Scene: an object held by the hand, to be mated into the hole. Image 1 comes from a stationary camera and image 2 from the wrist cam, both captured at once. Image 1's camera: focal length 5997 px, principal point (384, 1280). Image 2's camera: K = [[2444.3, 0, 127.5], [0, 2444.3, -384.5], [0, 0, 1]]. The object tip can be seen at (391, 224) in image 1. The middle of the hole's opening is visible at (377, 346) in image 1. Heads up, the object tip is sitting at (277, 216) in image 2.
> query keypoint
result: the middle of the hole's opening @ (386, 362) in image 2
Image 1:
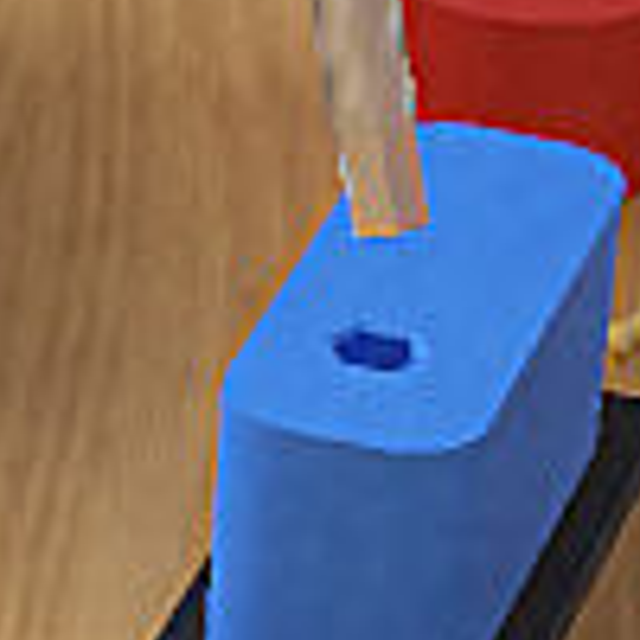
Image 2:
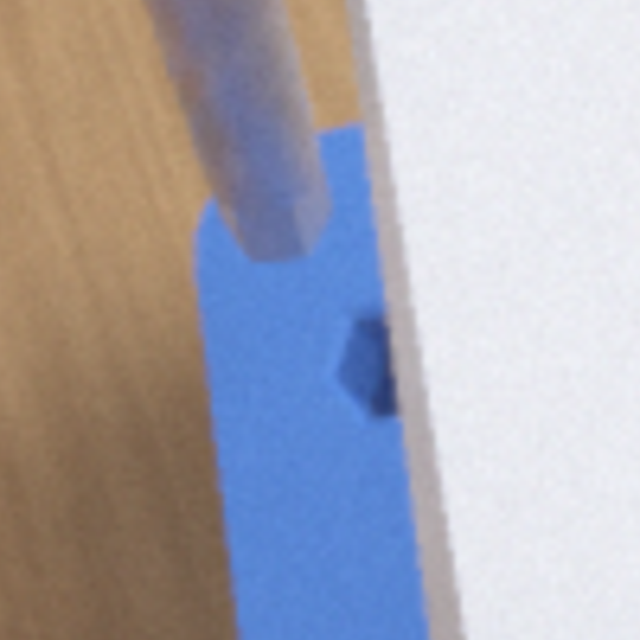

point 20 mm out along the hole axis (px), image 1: (394, 142)
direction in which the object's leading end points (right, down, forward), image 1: [0.15, 0.82, 0.55]
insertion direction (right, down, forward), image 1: [-0.07, 0.79, 0.60]
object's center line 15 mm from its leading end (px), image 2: (251, 126)
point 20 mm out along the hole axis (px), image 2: (291, 276)
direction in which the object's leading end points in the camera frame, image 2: [0.16, 0.56, 0.81]
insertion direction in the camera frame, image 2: [0.38, 0.50, 0.78]
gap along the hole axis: 15 mm
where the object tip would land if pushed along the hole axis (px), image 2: (348, 283)
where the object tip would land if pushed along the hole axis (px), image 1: (378, 380)

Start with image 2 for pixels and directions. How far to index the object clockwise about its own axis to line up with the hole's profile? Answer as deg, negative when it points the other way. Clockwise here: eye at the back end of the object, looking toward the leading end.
-5

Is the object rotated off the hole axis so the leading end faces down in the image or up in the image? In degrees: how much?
down, 2°

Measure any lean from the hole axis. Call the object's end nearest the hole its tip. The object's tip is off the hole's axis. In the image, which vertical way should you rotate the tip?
Up

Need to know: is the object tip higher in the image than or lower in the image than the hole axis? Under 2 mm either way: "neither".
higher

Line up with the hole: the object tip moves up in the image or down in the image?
down
